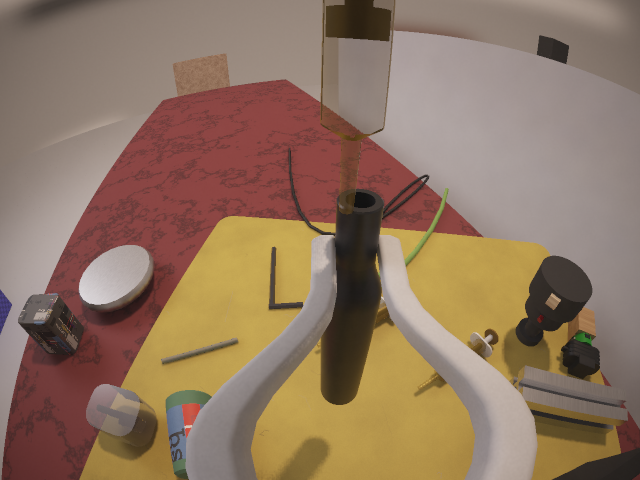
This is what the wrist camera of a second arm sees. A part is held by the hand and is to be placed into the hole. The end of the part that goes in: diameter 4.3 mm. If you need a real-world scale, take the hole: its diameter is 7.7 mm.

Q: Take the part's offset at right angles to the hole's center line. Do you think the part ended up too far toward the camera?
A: Yes
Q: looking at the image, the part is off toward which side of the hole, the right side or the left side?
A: the left side
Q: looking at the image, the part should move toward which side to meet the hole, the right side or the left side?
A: the right side
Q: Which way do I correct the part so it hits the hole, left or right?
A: right
